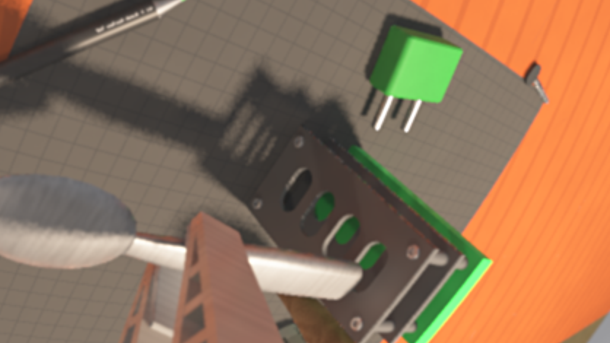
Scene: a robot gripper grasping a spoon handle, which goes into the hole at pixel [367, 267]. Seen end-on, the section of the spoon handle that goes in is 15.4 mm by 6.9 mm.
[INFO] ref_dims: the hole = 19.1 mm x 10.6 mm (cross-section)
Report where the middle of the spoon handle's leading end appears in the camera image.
(352, 281)
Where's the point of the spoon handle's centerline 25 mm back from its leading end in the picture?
(303, 274)
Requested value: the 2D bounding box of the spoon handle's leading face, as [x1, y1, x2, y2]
[342, 270, 361, 292]
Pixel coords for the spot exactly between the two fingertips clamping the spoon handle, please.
(192, 247)
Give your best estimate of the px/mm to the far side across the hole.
2.4
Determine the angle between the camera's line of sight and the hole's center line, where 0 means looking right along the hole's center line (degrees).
36°
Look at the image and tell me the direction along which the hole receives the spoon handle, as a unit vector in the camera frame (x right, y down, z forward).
[0.73, 0.37, 0.58]
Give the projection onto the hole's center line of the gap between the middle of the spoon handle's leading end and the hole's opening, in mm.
1.7 mm
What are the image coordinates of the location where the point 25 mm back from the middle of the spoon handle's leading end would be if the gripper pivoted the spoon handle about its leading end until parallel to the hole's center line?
(303, 273)
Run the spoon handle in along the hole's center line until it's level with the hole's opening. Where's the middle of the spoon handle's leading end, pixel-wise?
(355, 281)
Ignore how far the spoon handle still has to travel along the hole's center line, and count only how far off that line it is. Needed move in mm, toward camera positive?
3.8 mm
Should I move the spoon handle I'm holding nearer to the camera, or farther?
I should move it nearer.
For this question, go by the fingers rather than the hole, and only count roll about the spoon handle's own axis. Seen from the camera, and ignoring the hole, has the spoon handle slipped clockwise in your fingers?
No
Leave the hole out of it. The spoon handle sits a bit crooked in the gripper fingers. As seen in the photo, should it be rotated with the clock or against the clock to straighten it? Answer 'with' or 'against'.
with
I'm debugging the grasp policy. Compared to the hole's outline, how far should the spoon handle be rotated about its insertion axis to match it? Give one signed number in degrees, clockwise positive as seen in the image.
-7°
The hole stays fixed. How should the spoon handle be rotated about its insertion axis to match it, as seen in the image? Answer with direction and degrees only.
counterclockwise 7 degrees
